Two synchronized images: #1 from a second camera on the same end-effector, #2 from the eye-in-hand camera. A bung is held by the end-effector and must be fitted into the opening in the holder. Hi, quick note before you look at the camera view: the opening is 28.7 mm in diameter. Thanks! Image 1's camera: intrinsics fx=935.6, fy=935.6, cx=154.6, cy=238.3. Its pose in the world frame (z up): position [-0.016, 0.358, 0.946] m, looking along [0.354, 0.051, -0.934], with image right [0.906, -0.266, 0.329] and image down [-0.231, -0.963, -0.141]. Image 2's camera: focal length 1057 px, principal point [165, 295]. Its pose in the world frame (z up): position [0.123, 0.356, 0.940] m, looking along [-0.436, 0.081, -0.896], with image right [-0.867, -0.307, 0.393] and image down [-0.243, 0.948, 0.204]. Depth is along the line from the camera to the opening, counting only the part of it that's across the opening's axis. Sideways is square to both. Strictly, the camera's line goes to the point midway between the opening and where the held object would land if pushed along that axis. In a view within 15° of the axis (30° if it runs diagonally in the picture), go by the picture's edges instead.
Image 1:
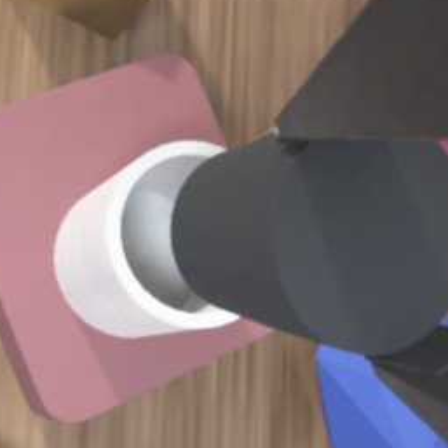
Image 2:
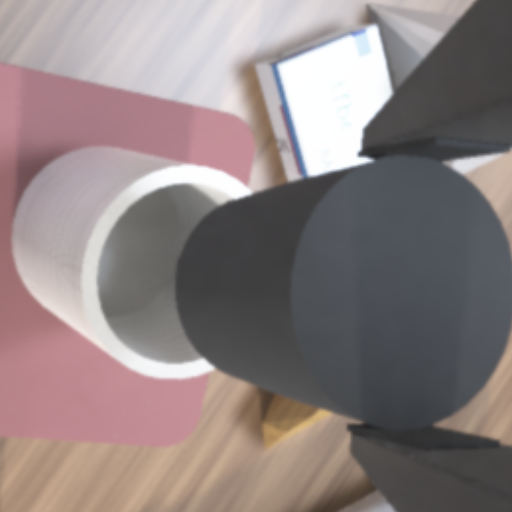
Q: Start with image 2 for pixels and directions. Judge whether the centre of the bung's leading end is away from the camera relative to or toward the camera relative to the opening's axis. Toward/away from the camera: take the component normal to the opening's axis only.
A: away
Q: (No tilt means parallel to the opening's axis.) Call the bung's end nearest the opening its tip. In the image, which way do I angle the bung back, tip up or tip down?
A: Tip up
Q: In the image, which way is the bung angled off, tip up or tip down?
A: Tip down
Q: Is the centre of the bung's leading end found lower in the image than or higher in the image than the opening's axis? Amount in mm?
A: higher, 3 mm
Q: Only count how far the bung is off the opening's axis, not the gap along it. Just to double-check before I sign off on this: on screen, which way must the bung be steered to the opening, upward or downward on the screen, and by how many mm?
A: Downward, 3 mm
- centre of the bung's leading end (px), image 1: [244, 230]
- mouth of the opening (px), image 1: [197, 233]
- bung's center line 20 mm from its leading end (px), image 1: [317, 232]
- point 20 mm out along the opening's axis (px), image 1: [244, 214]
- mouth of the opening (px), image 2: [184, 274]
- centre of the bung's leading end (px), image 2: [259, 287]
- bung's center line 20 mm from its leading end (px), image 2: [340, 290]
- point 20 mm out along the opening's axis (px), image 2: [243, 301]
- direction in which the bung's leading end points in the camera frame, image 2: [-0.41, -0.02, 0.91]
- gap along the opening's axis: 21 mm
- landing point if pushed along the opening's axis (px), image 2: [195, 261]
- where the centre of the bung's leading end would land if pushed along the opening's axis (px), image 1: [194, 248]
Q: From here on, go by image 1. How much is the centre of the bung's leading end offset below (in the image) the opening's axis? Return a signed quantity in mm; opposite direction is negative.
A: 2
